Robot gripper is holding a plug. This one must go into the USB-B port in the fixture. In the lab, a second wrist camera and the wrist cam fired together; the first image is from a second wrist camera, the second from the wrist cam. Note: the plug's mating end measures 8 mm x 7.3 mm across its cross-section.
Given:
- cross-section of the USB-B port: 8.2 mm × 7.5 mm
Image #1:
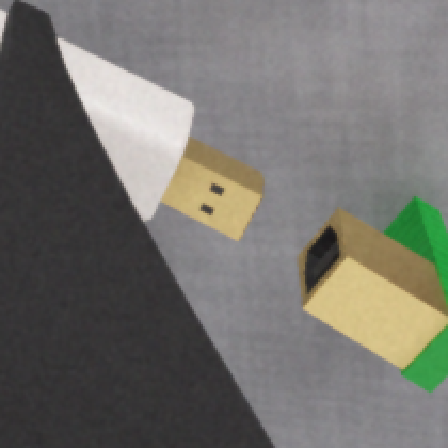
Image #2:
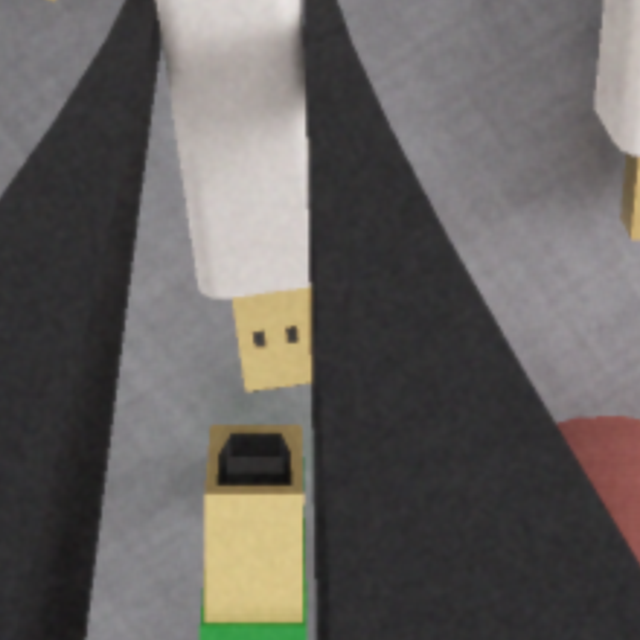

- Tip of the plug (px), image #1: x=253, y=202
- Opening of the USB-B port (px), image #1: x=320, y=256
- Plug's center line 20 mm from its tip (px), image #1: x=120, y=136
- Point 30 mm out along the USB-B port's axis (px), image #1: x=135, y=145
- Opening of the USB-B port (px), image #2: x=255, y=458
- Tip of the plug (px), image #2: x=283, y=366
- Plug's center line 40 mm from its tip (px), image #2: x=231, y=10
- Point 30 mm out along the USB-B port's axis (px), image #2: x=255, y=209
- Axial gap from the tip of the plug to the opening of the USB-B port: 13 mm
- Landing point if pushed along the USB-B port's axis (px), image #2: x=282, y=473
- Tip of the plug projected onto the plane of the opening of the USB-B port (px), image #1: x=335, y=252

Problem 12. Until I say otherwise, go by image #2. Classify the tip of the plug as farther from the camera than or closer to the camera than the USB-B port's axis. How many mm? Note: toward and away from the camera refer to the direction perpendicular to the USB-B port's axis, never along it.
Closer, 2 mm

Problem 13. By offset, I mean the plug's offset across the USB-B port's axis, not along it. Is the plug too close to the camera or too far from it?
Too close

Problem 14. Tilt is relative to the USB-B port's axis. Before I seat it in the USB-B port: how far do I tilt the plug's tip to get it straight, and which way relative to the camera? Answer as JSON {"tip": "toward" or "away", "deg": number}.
{"tip": "away", "deg": 5}

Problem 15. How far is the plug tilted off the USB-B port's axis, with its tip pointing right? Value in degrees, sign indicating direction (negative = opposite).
+8

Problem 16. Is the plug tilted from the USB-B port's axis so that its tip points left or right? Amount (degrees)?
Right, 8°

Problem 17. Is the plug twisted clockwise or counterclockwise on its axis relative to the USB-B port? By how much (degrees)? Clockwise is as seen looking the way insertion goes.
0°

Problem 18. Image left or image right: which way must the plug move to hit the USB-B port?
Image left
